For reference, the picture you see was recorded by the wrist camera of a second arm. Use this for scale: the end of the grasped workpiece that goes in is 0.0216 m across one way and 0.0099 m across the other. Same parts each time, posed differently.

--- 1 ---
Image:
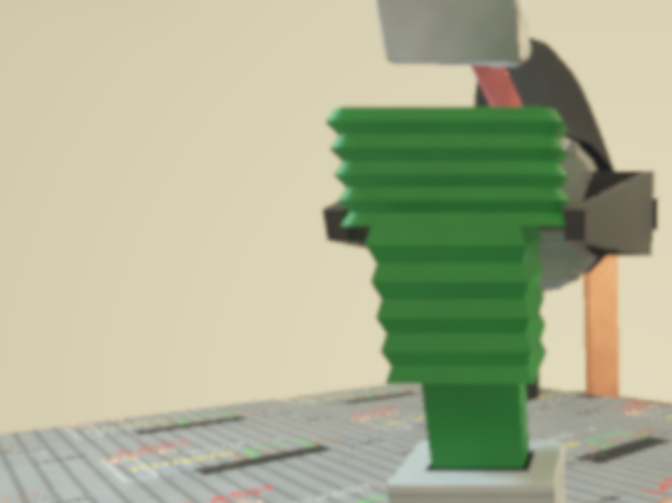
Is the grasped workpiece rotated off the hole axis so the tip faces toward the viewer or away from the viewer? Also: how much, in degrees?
0°
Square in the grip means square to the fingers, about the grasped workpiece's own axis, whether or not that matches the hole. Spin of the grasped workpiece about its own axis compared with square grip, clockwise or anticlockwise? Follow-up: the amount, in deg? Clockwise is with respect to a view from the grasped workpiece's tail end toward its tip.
0°
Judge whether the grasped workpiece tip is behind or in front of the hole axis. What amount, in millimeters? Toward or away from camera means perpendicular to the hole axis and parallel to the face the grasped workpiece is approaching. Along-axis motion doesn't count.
0.0 mm
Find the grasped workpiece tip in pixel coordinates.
(481, 459)

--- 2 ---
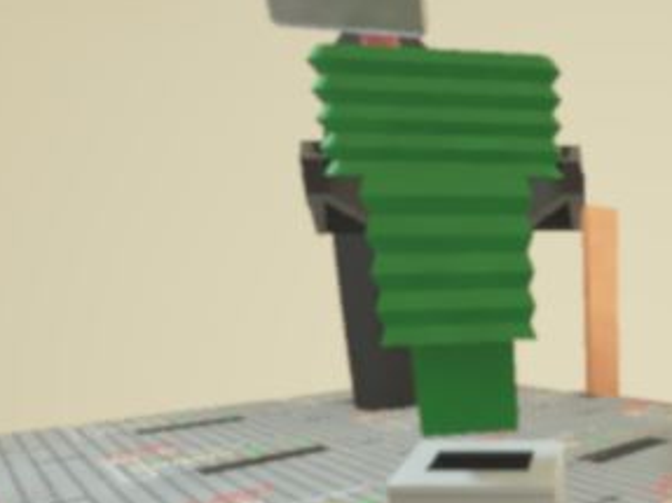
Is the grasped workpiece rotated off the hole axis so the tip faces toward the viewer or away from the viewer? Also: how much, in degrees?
0°
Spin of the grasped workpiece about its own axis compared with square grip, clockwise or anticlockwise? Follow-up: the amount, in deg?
clockwise, 2°
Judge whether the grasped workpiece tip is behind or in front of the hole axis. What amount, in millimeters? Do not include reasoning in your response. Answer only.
in front, 0.5 mm
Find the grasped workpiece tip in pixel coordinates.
(471, 426)

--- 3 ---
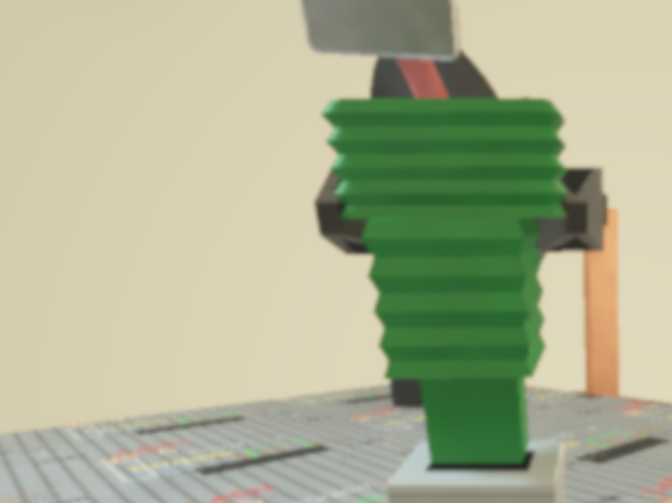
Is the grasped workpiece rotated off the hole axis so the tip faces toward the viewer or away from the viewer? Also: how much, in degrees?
0°
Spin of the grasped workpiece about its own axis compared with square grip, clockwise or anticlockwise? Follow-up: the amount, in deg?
clockwise, 10°
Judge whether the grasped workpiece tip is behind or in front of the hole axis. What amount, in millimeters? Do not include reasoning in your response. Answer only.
in front, 0.1 mm
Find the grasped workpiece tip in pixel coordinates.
(481, 454)

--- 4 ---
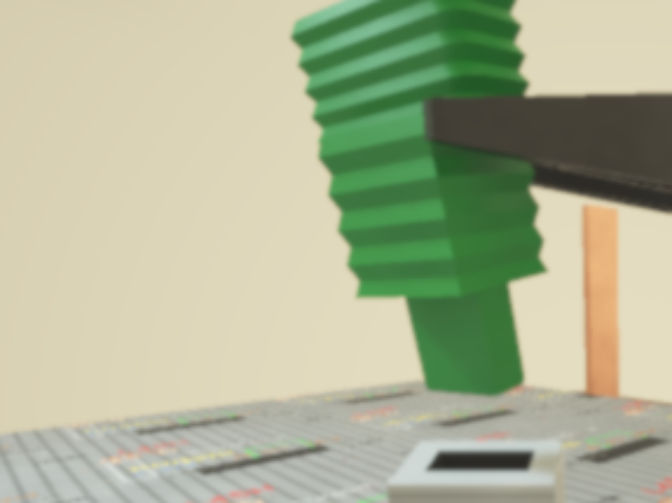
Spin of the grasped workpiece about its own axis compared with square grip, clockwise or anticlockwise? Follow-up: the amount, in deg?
anticlockwise, 27°
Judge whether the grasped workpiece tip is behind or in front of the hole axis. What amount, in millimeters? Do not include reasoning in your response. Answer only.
behind, 0.1 mm
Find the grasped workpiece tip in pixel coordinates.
(475, 387)

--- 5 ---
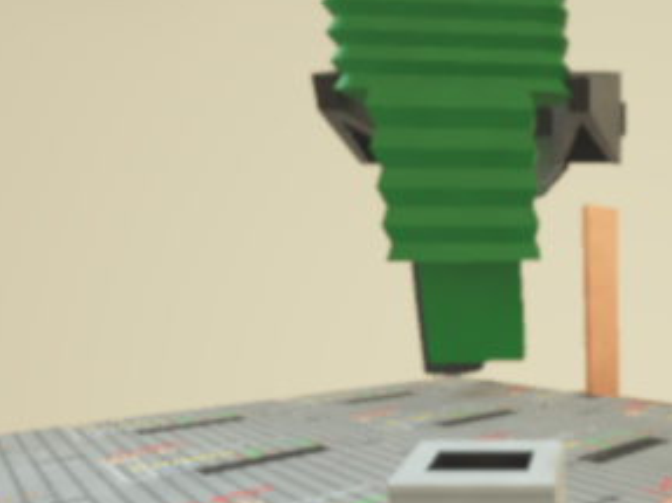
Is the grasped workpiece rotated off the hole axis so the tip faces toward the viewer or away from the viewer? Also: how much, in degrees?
away, 1°
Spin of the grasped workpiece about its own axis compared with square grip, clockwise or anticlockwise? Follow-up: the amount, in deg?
0°
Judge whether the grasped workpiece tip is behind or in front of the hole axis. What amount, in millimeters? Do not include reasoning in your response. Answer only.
behind, 5.6 mm
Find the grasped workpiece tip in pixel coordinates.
(479, 357)

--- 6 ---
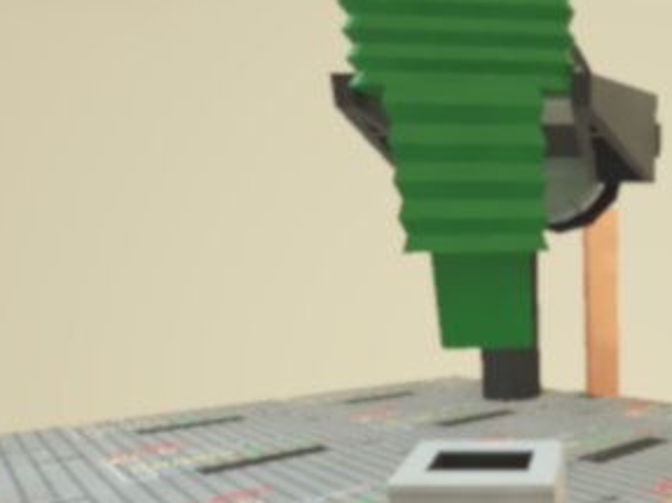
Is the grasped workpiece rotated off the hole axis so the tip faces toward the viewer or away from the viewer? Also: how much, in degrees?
away, 2°
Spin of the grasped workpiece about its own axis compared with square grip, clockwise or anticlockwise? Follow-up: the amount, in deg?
anticlockwise, 9°
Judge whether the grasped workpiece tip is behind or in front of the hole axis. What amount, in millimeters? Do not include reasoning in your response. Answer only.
behind, 12.3 mm
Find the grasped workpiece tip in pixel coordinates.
(488, 343)

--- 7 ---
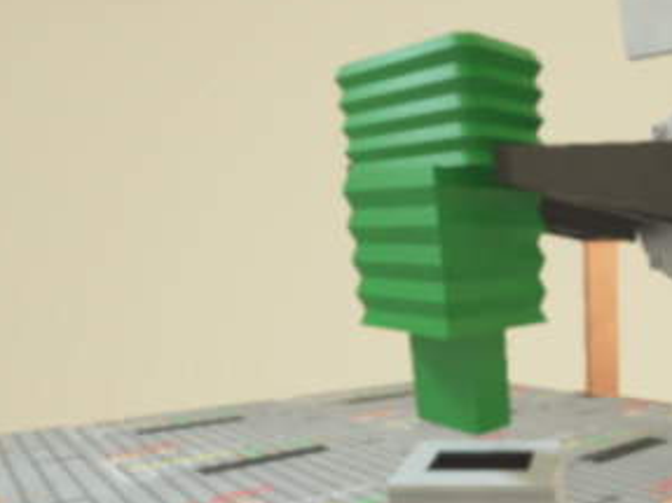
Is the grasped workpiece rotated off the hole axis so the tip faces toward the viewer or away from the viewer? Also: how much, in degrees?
toward, 3°
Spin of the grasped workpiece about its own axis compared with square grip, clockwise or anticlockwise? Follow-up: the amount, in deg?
0°
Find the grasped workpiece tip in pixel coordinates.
(463, 422)

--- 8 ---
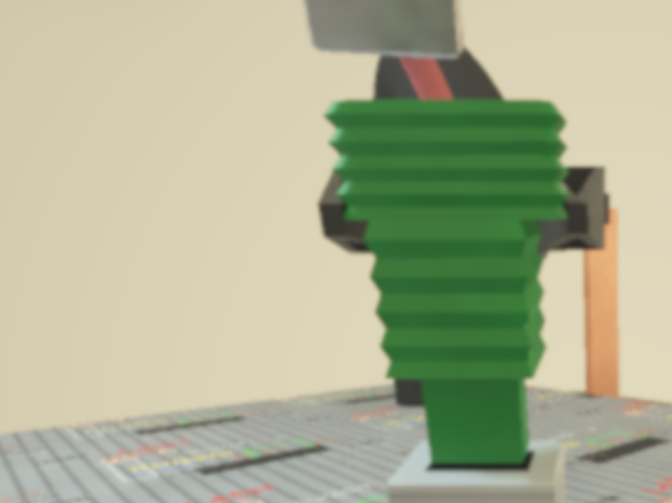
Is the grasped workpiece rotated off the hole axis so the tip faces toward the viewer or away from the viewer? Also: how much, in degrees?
0°
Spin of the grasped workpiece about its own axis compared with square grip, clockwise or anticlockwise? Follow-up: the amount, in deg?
clockwise, 10°
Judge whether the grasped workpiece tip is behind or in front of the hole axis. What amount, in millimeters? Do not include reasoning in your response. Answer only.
behind, 0.1 mm
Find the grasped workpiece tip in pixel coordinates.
(482, 455)
